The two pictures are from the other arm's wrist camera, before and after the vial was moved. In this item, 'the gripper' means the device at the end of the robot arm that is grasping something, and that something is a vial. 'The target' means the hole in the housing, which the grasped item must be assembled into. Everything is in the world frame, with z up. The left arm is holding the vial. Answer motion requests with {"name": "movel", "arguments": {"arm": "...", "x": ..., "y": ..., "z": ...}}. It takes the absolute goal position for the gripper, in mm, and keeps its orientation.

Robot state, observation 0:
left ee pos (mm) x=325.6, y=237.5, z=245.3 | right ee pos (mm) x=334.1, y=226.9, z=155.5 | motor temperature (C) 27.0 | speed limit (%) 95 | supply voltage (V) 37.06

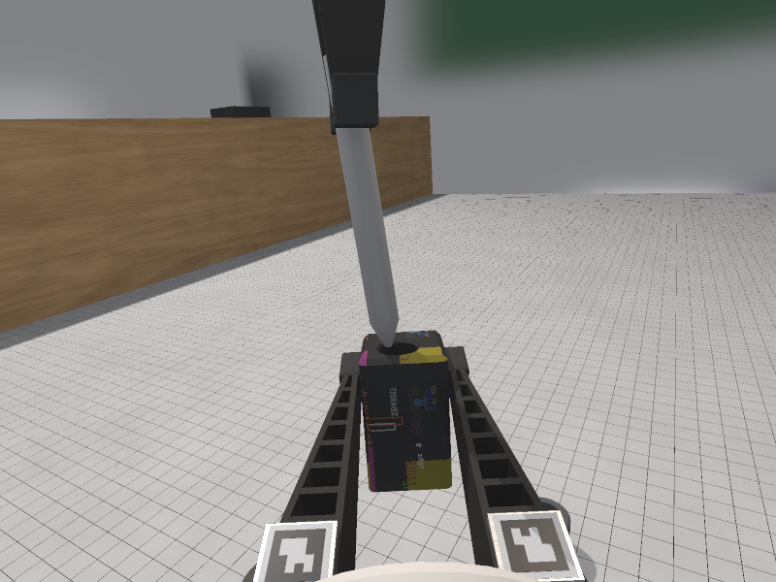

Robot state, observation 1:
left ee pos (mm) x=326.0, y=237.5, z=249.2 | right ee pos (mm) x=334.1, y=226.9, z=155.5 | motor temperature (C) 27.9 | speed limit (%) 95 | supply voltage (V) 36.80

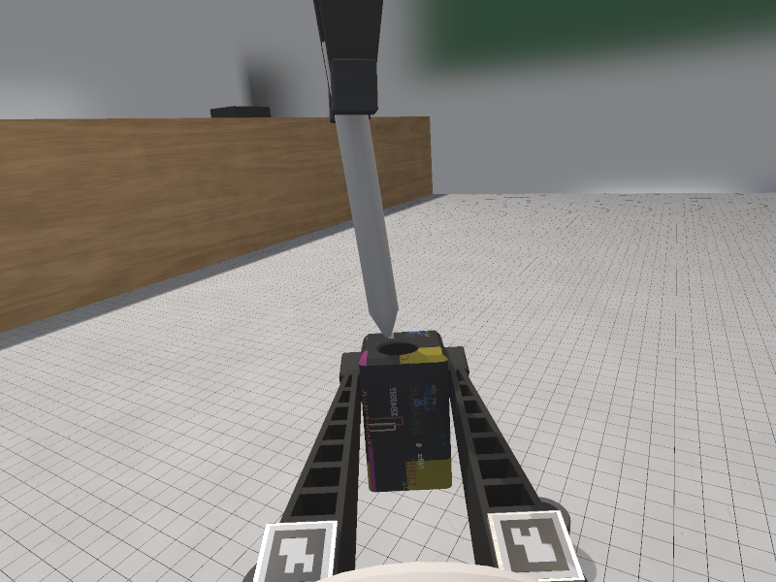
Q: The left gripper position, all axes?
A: x=326.0, y=237.5, z=249.2
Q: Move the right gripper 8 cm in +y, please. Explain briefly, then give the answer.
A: Now at x=334.1, y=226.9, z=155.5
Move by x=0.0, y=80.0, z=0.0
x: 334.1 + 0.0 = 334.1
y: 226.9 + 80.0 = 306.9
z: 155.5 + 0.0 = 155.5
=> {"name": "movel", "arguments": {"arm": "right", "x": 334.1, "y": 306.9, "z": 155.5}}
